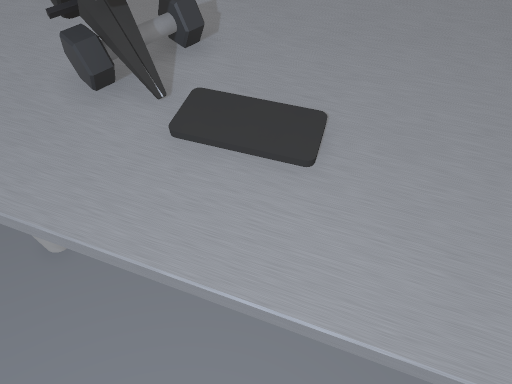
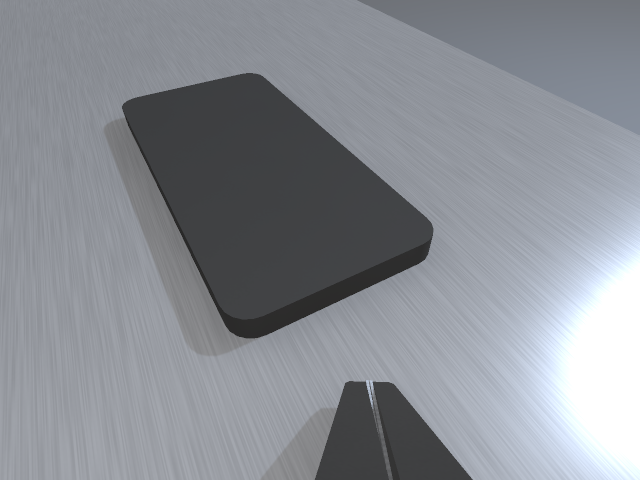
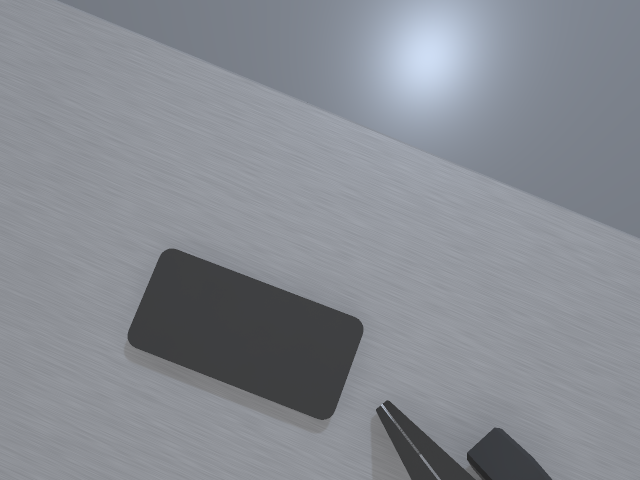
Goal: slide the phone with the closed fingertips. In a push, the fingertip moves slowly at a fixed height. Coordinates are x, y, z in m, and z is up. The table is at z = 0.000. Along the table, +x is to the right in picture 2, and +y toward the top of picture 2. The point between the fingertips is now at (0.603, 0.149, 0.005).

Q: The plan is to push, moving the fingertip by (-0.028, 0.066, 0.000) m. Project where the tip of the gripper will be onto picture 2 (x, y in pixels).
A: (276, 215)

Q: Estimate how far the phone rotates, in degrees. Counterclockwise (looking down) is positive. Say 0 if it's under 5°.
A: 0

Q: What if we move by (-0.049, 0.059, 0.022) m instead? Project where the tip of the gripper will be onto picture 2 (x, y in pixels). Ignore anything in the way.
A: (201, 179)

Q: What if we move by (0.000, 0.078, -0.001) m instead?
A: (351, 196)

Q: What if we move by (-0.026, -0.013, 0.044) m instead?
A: (225, 330)
